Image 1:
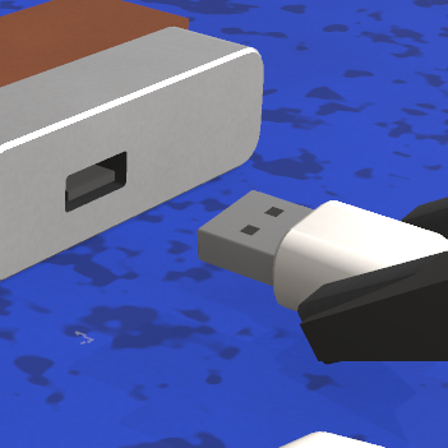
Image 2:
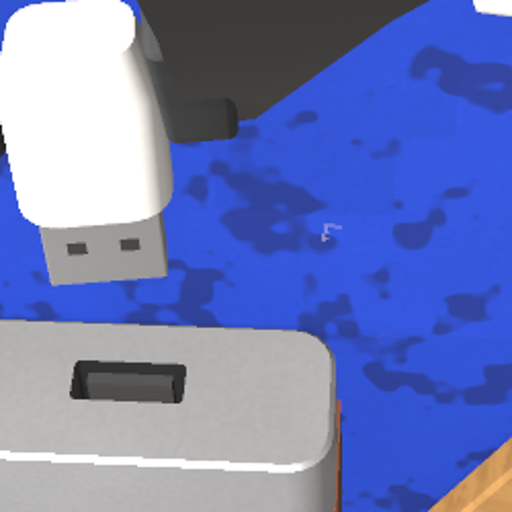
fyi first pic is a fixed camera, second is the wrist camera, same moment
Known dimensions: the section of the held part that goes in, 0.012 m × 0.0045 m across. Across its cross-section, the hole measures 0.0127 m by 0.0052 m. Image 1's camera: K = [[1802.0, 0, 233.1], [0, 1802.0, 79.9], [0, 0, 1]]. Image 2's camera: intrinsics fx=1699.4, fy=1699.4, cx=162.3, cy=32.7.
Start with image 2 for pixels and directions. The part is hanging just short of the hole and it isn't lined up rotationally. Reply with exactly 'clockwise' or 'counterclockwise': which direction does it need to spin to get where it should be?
clockwise
